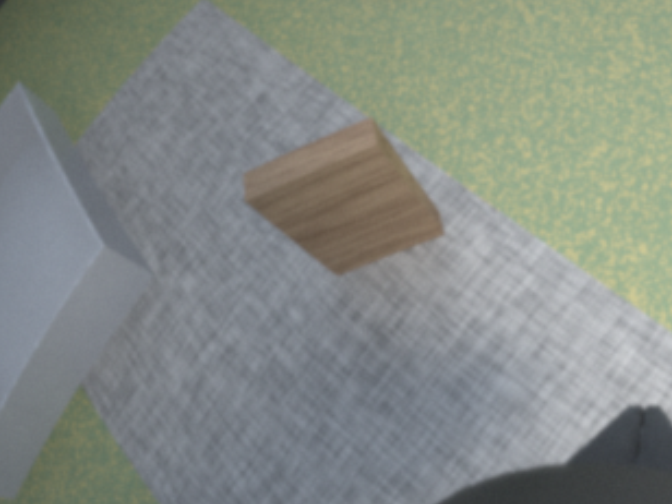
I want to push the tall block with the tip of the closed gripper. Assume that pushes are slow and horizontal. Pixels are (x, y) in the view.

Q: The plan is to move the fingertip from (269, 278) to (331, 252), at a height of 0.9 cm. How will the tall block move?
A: It slides along with almost no turn.
